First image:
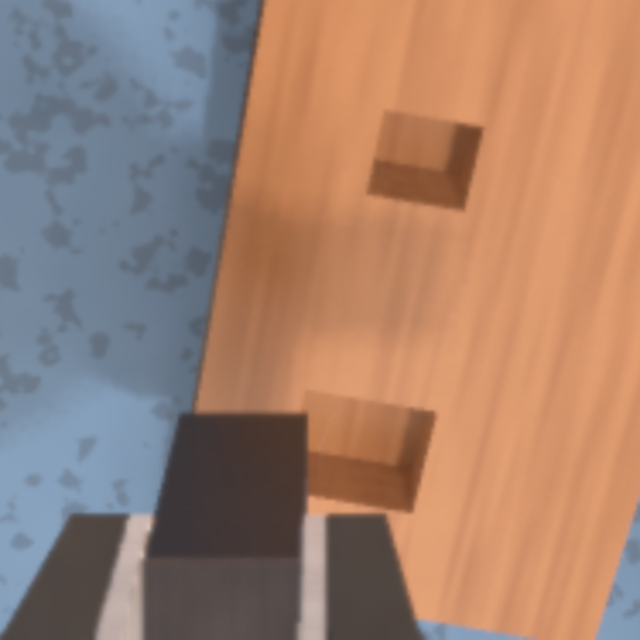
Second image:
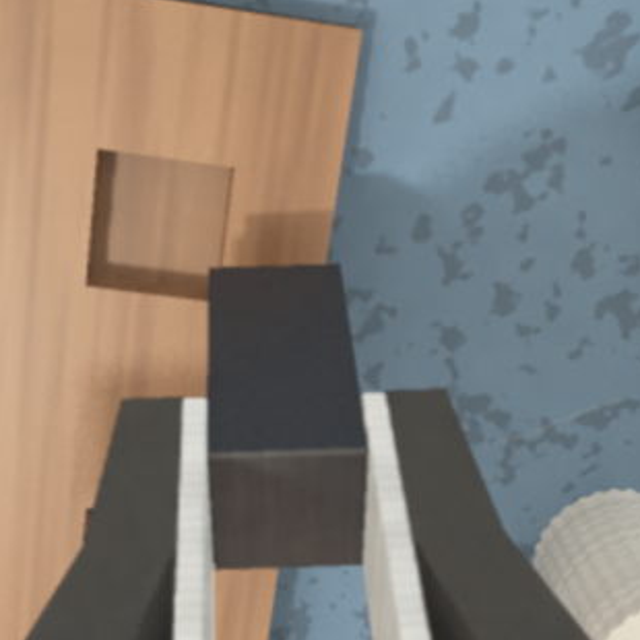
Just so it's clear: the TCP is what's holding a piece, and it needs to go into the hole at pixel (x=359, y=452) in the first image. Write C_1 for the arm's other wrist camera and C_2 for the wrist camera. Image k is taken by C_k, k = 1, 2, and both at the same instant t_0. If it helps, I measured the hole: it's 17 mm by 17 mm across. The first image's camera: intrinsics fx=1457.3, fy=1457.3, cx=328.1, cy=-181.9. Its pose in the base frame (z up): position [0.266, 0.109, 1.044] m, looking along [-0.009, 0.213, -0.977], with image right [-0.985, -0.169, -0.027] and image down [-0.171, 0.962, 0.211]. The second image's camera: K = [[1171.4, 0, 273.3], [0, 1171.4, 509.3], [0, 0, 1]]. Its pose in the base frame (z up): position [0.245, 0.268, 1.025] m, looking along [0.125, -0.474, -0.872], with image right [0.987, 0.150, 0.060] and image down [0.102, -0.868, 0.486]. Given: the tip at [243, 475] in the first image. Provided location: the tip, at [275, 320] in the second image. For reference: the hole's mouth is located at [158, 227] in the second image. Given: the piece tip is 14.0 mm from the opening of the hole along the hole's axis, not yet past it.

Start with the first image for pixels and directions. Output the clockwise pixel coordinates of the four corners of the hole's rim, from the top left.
[305, 389], [437, 412], [412, 513], [284, 492]
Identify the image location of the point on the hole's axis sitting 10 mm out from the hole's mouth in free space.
[357, 514]
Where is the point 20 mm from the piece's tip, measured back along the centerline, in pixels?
[232, 561]
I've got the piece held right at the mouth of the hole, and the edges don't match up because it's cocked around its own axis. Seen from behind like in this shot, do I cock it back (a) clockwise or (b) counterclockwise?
a
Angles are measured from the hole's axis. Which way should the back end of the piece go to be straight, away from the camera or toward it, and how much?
Away from the camera, 20 degrees.
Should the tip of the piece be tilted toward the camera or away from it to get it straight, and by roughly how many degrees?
Toward the camera, 20°
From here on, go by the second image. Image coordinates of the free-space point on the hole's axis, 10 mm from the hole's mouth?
[158, 239]
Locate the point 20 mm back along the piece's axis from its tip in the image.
[282, 422]
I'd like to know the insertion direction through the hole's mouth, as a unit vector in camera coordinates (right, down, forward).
[-0.08, -0.36, 0.93]
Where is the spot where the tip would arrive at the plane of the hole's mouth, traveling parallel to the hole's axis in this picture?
[266, 297]
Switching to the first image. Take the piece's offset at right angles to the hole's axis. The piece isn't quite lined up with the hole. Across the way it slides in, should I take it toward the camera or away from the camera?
away
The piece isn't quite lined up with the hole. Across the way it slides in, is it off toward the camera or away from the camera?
toward
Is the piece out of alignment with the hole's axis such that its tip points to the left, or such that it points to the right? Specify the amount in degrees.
1 deg left
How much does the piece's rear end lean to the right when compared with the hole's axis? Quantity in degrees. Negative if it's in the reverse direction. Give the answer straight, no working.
1
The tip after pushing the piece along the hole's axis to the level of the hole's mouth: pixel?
[255, 390]
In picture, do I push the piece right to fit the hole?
Yes
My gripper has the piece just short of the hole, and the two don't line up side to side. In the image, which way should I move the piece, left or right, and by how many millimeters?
Right, 14 mm
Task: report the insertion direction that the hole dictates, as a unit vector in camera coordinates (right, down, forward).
[0.05, -0.34, 0.94]
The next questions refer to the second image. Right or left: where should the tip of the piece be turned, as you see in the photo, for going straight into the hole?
left
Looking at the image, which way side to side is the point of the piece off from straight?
Right
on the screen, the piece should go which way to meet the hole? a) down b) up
b
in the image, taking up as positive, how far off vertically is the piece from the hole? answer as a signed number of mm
-9 mm
